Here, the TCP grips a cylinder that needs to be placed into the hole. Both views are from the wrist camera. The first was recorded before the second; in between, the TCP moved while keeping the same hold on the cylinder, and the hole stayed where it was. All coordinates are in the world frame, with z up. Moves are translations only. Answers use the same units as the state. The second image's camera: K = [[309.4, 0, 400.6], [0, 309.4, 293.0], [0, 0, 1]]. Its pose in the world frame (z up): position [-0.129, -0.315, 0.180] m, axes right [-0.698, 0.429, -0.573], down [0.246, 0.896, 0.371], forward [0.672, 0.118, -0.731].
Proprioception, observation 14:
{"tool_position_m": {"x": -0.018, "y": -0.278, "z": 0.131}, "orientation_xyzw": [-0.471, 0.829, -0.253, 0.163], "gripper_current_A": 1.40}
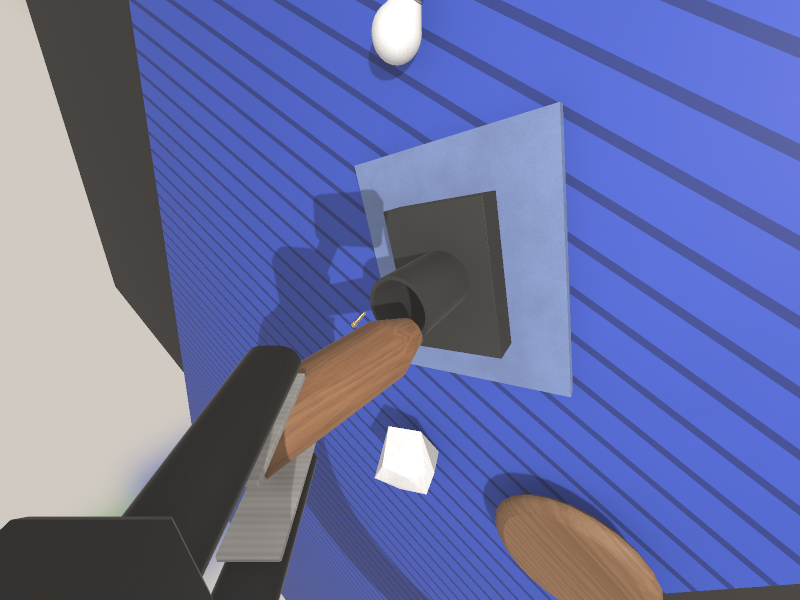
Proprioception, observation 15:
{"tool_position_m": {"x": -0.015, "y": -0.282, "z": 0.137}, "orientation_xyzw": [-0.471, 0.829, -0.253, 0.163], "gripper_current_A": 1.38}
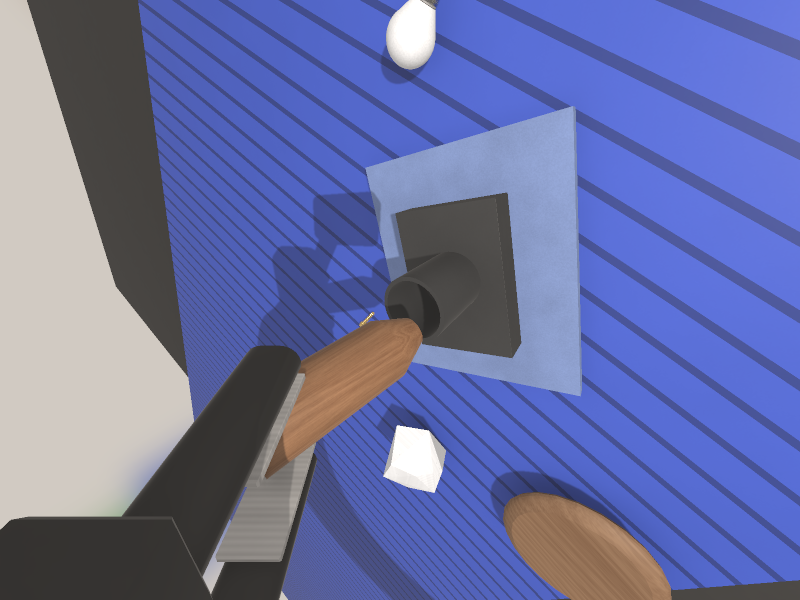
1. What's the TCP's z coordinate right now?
0.137 m
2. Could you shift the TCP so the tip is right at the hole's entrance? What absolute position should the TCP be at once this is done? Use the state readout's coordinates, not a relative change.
{"x": -0.012, "y": -0.289, "z": 0.127}
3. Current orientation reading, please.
[-0.471, 0.829, -0.253, 0.163]
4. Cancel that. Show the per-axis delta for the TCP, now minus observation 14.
{"x": 0.003, "y": -0.004, "z": 0.006}
